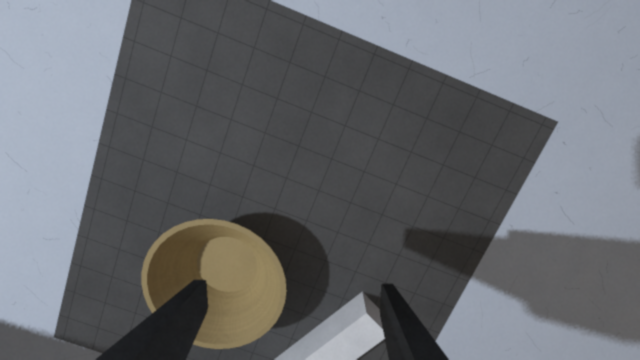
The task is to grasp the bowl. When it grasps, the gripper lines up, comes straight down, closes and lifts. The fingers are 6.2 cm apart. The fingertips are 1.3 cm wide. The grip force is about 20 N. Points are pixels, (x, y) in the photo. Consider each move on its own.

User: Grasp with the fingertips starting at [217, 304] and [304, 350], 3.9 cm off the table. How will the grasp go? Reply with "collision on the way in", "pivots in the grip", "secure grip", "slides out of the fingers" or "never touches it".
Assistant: never touches it

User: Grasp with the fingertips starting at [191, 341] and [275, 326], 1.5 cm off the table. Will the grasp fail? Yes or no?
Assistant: Yes
